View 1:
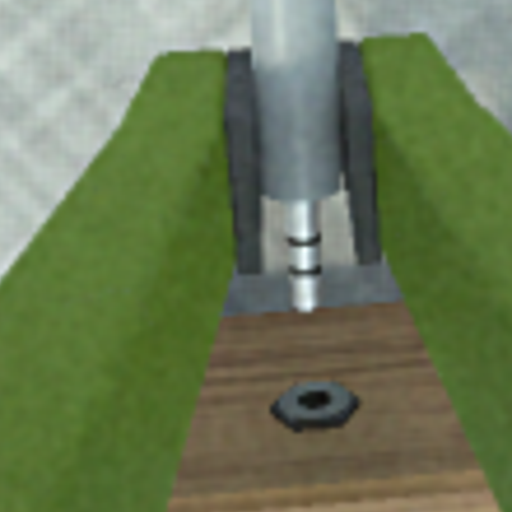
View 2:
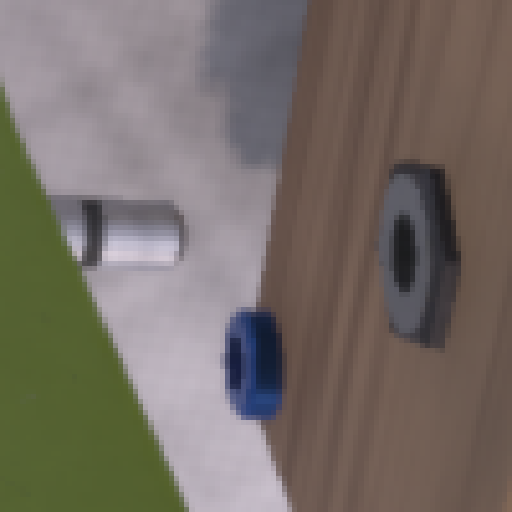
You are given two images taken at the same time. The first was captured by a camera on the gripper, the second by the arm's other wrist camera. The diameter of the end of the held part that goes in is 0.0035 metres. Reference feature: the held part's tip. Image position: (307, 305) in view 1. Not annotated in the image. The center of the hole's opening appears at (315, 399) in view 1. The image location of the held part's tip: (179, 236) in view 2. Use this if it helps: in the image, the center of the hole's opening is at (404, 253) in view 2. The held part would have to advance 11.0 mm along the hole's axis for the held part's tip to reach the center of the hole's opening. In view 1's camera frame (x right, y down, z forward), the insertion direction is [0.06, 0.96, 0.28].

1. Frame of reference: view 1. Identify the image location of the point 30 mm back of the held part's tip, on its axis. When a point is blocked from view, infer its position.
(294, 40)
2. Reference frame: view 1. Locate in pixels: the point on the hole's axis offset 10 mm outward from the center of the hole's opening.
(308, 317)
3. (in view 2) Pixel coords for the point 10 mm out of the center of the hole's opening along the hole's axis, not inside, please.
(202, 245)
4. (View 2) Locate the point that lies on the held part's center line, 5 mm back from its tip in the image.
(79, 232)
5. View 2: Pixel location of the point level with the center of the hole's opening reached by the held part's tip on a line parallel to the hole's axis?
(400, 245)
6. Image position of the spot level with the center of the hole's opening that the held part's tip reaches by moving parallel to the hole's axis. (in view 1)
(314, 396)
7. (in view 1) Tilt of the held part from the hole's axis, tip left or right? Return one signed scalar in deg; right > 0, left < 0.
-2
